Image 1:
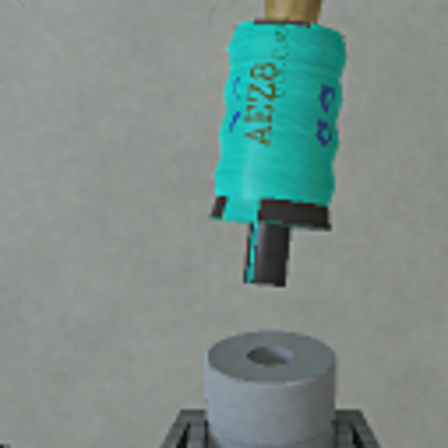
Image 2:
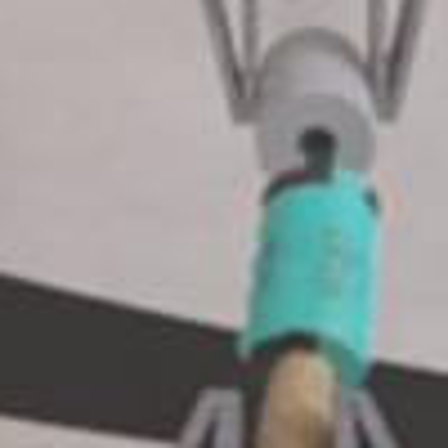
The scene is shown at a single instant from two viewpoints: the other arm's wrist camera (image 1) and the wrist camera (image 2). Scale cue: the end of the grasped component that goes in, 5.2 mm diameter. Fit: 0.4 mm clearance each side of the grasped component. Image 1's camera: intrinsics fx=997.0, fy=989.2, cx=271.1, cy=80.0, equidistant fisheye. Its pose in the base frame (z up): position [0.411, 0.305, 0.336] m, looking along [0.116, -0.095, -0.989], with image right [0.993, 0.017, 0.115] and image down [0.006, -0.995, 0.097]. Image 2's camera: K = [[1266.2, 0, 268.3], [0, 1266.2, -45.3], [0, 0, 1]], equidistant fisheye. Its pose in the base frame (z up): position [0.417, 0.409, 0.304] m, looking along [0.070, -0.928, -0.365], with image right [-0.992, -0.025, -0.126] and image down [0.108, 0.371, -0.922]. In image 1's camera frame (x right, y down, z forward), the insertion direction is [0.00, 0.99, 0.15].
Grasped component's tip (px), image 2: (324, 162)
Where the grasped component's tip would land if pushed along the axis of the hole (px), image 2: (322, 125)
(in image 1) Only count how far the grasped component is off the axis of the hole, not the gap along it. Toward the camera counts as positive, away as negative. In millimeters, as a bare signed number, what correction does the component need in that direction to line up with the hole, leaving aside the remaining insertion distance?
-3.1
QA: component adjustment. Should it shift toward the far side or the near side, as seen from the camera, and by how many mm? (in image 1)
Far side, 3.1 mm
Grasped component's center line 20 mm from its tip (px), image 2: (312, 285)
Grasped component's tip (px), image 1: (264, 284)
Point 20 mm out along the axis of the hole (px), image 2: (320, 218)
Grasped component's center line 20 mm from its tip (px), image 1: (280, 125)
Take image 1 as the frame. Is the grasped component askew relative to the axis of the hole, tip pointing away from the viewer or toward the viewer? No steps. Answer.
Toward
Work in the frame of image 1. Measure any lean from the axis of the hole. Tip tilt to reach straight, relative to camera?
19.5° away from the camera.
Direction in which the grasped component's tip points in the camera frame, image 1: [-0.10, 0.98, -0.18]
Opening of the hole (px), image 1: (270, 355)
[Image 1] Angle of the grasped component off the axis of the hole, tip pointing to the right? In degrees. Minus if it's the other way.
-5.8
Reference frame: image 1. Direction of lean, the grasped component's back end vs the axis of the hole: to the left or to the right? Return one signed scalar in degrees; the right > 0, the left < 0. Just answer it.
5.8
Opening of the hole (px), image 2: (316, 145)
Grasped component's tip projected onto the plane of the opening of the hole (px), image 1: (264, 365)
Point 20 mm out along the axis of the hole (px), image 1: (270, 208)
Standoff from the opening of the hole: 11.1 mm
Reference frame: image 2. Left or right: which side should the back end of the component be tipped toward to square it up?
Right
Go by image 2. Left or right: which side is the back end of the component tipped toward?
Left
